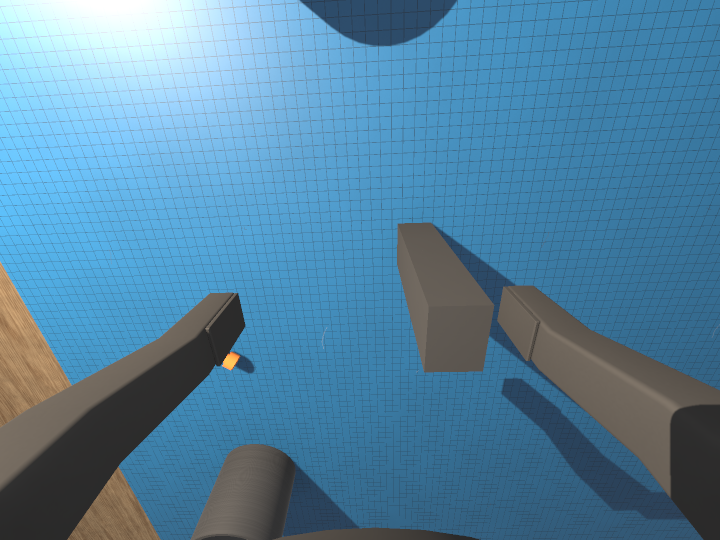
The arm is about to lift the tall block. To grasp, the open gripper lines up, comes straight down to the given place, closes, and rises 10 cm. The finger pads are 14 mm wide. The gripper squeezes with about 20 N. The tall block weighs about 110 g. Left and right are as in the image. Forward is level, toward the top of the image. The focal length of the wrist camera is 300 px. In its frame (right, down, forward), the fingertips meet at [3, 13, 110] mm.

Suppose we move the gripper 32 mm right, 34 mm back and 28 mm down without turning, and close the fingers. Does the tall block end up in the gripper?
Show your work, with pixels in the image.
Open fingertips: [337, 339] and [528, 336]
Their height above the table: 113 mm
Way in: clear.
The fingers overlap it by 16 mm from their tips.
Width at the pads: 27 mm
Once gripped, the pads press on it head-on.
Weight: about 110 g
Center of mass: [428, 277], 10 mm horizontally from the middle of where it's gripped
The pads can hold that.
Answer: Yes.
